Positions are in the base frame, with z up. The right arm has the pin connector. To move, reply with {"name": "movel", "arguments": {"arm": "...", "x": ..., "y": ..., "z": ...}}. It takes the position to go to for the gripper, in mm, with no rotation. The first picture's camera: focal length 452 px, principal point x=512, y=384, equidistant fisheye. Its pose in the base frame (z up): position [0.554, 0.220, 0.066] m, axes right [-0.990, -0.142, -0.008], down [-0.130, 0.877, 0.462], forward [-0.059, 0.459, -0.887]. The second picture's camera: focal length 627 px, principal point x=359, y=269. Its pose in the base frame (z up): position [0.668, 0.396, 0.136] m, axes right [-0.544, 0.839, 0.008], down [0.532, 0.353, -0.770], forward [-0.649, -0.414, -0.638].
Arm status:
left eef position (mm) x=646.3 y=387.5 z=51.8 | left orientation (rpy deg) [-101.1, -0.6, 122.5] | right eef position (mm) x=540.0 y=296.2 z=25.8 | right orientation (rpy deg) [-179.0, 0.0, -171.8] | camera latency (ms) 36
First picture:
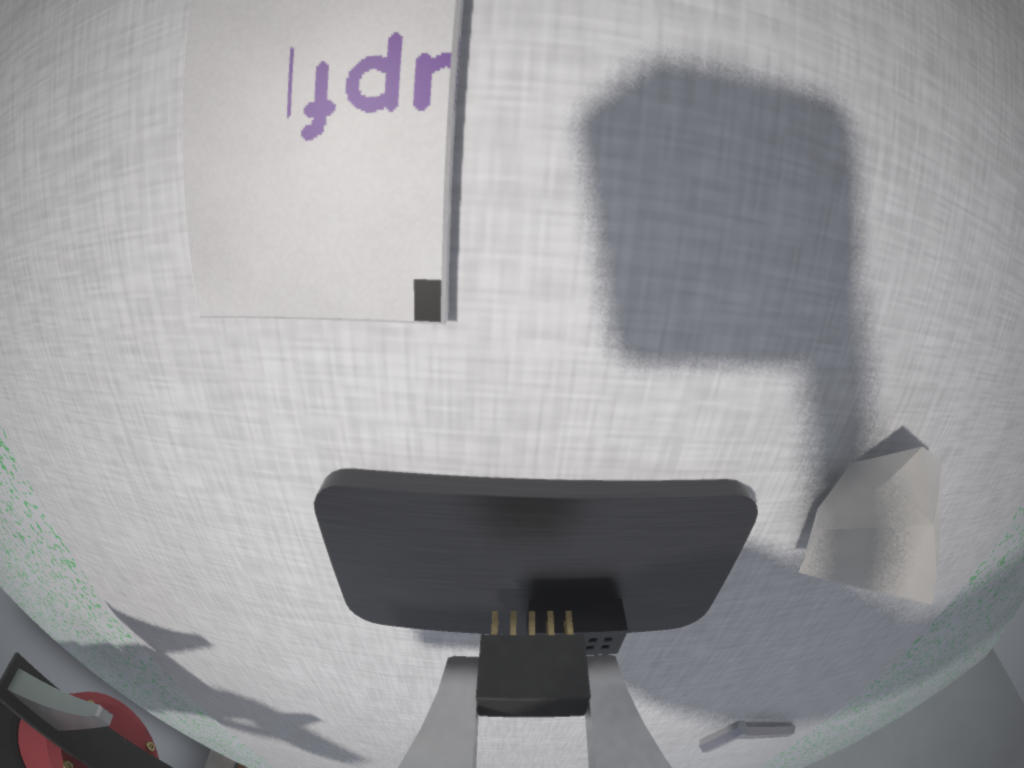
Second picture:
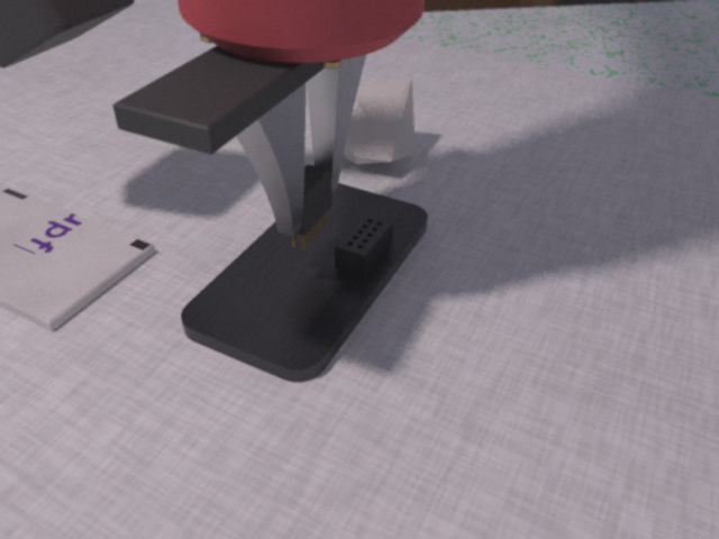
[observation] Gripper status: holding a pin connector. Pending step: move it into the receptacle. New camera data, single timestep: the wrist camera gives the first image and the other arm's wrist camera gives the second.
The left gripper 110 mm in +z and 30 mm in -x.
{"name": "movel", "arguments": {"arm": "left", "x": 616.3, "y": 387.5, "z": 161.8}}
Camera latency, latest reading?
36 ms
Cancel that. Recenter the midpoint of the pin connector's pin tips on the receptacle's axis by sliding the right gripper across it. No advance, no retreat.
{"name": "movel", "arguments": {"arm": "right", "x": 527.7, "y": 309.1, "z": 25.8}}
